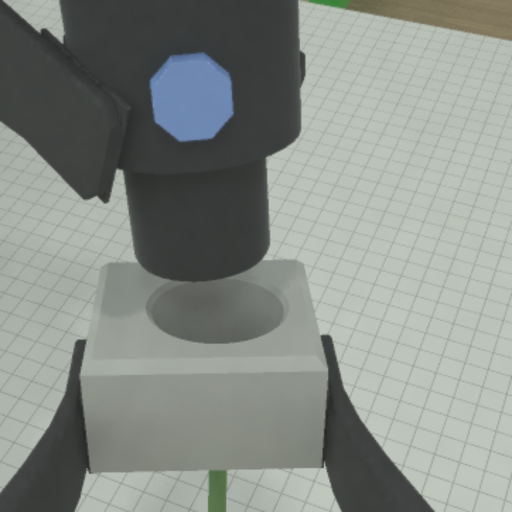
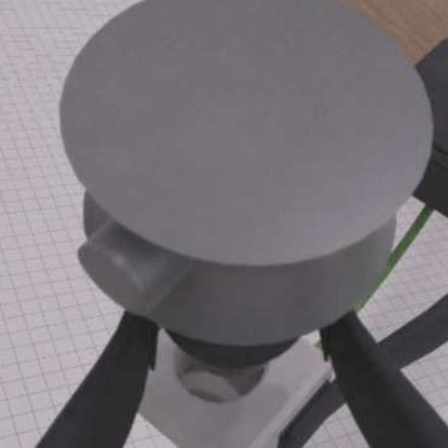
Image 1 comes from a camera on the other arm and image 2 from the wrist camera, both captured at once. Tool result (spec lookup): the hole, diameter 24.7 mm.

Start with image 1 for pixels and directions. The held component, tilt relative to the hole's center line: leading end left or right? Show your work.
Leading end at x=202, y=251
30 mm back along its center line: x=187, y=80
If it were straight, that would be at x=199, y=80
The difference has a component of 12.6 px left
At about 6.32 px/mm, that's 12.6 / 6.32 = 2.0 mm
Its rear end leans asin(2.0 / 30) = 4° that way, so its leading end points right
=> Right
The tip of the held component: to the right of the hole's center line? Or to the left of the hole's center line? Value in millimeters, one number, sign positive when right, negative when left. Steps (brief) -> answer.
Leading end at x=202, y=251, hole at x=217, y=305
Gap along the axis ≈ 12.3 mm
Pushed straight in, it lands at x=203, y=311
Its miss has a component of 13.8 px left
Scale that way ≈ 5.4 px/mm
Offset = 13.8 / 5.4 = 2.6 mm
=> -2.6
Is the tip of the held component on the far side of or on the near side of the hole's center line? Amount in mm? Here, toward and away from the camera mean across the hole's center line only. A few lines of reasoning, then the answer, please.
Image 1: leading end at x=202, y=251, hole at x=217, y=305
Image 2: leading end at x=231, y=334, hole at x=219, y=356
Let g be the gap along the axis, d the offset away from image 1's camera, and s the offset to the right in image 1
s ≈ -2.6 mm
In image 1 it looks 9.6 mm out along the axis: 0.86 g + 0.5 d = 9.6
In image 2 it looks 5.2 mm out along the axis: 0.44 g - 0.63 d + 0.64 s = 5.2
Solving: g = 12.4 mm, d = -2.2 mm
=> 2.2 mm to the near side
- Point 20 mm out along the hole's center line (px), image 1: x=216, y=205
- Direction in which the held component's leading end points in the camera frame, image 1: [0.07, 0.85, 0.53]
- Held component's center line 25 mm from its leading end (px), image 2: x=235, y=286
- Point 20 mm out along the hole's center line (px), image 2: x=217, y=319
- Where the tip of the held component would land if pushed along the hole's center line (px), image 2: x=232, y=356
